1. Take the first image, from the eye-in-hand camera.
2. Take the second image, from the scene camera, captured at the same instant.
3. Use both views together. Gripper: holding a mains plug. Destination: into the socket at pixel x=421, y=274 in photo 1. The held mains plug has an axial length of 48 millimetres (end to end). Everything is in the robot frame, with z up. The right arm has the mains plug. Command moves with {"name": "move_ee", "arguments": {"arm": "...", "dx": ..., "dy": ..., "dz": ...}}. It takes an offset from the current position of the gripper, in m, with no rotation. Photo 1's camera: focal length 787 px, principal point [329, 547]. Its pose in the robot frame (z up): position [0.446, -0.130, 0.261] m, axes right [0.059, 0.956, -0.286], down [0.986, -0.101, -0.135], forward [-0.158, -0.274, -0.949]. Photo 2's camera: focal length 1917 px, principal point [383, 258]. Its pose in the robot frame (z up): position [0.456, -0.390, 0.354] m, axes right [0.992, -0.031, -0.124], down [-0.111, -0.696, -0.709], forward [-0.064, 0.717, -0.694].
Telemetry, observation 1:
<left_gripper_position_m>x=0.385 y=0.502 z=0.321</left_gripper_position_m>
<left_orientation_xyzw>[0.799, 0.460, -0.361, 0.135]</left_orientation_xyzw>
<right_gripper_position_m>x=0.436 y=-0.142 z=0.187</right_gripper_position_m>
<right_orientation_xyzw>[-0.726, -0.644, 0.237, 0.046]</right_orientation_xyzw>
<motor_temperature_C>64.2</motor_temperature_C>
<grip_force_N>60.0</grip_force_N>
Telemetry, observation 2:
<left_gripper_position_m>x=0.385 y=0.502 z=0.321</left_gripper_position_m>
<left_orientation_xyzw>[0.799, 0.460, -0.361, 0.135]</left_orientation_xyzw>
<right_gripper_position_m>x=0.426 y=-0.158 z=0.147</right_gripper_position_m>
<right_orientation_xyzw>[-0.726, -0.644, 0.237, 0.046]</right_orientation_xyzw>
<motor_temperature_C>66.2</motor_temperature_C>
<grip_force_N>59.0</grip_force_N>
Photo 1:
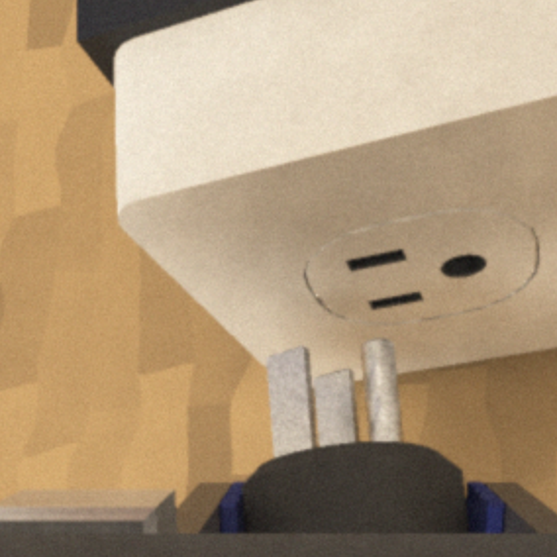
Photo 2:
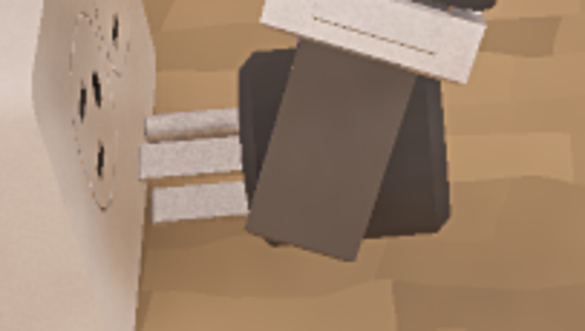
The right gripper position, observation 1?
x=0.436 y=-0.142 z=0.187

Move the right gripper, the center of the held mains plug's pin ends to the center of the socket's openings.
{"name": "move_ee", "arguments": {"arm": "right", "dx": -0.009, "dy": 0.013, "dz": 0.001}}
